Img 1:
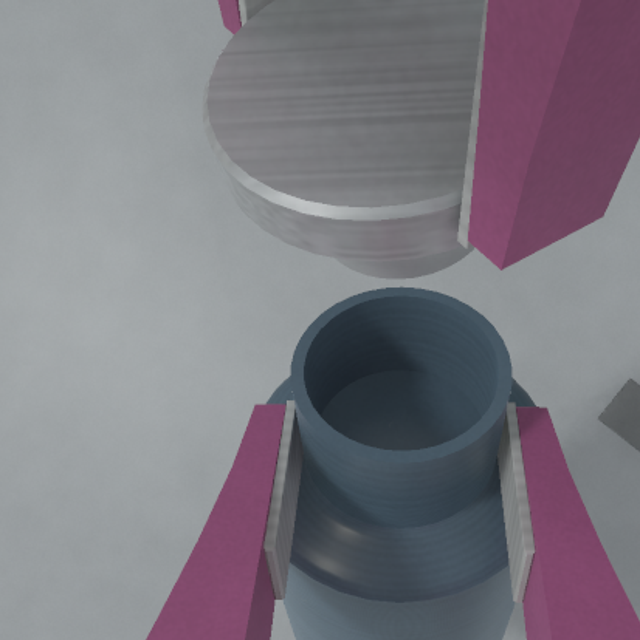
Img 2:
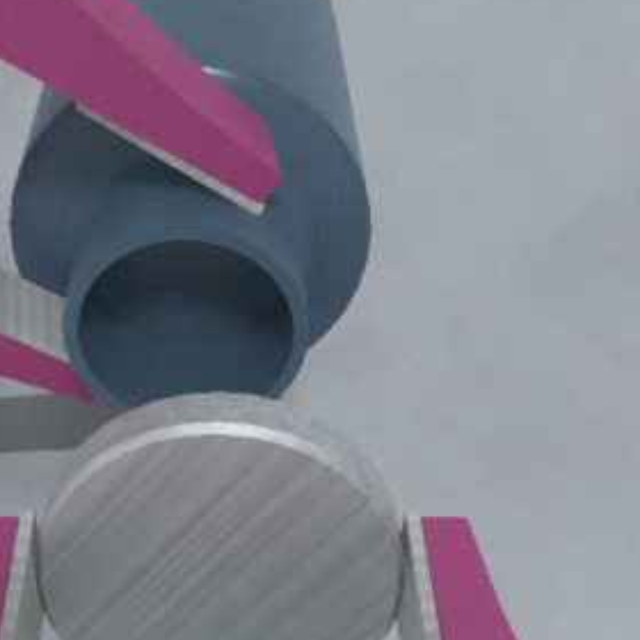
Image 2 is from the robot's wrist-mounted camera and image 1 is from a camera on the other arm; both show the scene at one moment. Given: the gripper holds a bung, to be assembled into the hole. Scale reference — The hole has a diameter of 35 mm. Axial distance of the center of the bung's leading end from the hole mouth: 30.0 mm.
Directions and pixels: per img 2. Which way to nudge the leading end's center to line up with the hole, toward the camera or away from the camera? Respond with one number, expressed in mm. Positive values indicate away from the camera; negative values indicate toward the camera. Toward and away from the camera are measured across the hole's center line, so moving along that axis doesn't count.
-4.5

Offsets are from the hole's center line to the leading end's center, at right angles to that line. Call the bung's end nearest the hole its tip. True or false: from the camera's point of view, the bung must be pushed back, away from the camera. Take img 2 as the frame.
False

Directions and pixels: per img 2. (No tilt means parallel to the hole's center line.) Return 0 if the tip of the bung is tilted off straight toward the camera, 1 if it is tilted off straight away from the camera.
1

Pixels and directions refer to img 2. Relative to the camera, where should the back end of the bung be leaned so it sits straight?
Away from the camera

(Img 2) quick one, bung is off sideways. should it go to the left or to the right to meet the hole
to the left
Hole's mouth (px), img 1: (401, 367)
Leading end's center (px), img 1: (403, 207)
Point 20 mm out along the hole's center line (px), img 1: (402, 290)
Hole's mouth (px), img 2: (185, 336)
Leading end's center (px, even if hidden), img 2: (223, 482)
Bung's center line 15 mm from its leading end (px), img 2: (220, 543)
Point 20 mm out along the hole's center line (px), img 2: (182, 413)
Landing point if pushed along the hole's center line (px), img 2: (224, 360)
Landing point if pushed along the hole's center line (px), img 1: (402, 334)
